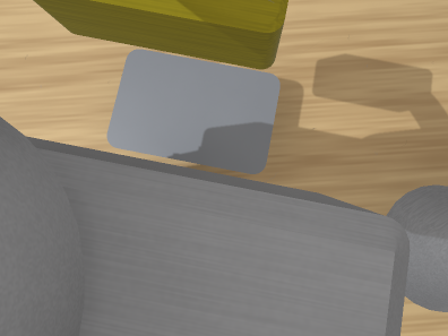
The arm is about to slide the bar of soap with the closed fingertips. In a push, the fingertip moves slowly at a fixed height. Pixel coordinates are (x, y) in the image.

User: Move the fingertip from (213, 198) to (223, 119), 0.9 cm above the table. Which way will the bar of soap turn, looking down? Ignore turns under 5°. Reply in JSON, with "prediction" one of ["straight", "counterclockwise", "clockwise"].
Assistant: {"prediction": "counterclockwise"}
